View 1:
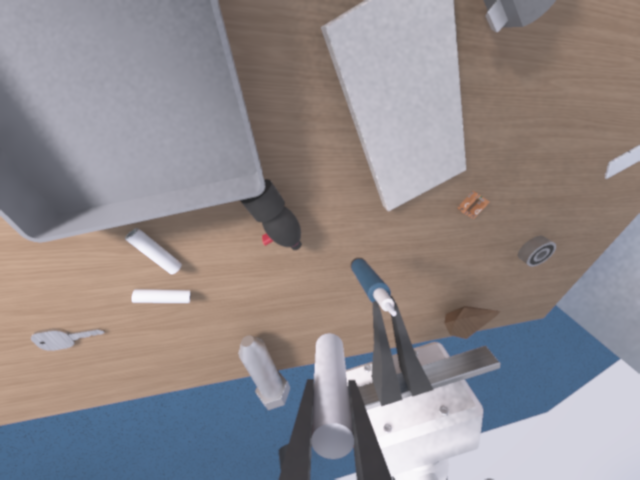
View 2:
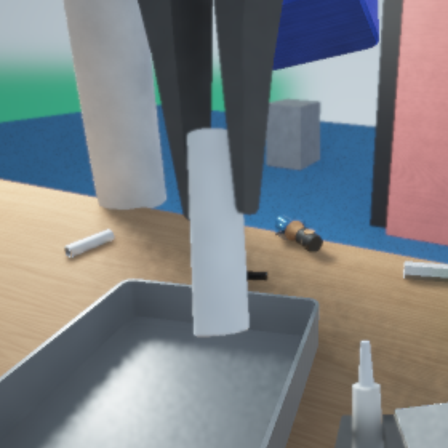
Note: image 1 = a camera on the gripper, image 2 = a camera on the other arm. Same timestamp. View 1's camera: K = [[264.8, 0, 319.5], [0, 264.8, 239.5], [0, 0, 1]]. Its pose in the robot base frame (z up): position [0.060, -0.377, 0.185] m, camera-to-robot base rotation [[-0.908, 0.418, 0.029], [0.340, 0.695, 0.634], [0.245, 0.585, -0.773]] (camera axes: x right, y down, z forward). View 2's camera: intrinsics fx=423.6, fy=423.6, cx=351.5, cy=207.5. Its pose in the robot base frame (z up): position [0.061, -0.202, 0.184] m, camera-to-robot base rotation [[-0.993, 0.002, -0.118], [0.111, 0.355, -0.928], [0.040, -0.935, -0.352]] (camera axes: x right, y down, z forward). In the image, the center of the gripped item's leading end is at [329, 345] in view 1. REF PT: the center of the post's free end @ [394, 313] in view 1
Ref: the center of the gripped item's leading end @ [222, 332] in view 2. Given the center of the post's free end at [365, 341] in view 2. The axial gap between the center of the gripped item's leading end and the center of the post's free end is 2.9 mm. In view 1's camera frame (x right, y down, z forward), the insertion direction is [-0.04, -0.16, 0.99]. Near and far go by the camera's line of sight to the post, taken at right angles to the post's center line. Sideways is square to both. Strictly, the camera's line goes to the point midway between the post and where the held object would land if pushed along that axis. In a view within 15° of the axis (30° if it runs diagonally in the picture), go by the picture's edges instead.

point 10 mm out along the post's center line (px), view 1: [402, 325]
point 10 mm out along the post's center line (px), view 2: [363, 293]
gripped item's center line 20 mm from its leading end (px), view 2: [218, 235]
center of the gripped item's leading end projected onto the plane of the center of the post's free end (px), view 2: [221, 346]
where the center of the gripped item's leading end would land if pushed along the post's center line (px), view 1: [328, 341]

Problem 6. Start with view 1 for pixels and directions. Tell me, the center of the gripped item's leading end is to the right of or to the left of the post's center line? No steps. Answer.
left

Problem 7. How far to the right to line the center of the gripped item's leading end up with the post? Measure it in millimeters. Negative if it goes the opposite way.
+29.6

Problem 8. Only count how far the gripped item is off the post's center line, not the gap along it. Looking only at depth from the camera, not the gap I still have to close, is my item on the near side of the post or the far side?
It's on the far side.

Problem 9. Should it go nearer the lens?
Yes

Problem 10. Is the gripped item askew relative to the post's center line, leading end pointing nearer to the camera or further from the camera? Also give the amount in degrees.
1° nearer

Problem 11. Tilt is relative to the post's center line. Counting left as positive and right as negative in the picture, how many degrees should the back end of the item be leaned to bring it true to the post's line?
-4°

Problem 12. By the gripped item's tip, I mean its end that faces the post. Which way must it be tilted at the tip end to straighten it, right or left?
left
